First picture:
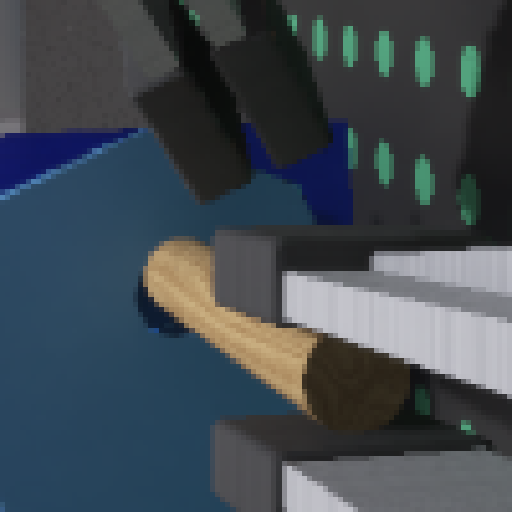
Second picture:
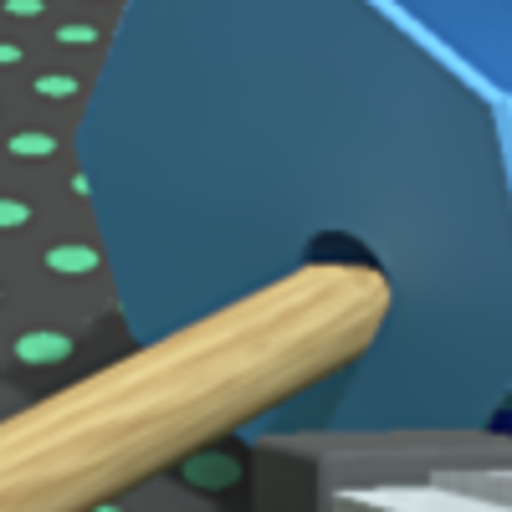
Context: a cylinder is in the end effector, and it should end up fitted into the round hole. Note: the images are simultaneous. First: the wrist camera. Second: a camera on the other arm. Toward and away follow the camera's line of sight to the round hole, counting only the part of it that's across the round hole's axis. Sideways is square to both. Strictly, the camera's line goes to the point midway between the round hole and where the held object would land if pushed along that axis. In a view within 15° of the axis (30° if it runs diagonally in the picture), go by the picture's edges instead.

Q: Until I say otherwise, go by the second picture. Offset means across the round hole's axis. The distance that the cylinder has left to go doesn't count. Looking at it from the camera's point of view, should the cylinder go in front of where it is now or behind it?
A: behind
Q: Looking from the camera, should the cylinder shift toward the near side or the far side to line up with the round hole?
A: Far side
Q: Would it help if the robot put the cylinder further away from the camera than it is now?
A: Yes
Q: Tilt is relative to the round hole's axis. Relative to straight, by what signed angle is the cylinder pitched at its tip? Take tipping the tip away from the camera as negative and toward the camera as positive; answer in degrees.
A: +5°
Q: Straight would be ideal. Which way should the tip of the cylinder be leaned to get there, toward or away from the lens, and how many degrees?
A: Away from the lens, 5°
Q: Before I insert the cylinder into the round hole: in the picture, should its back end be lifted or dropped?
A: Dropped
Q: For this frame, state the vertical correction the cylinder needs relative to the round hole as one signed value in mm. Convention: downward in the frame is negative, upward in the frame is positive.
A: +2.9 mm
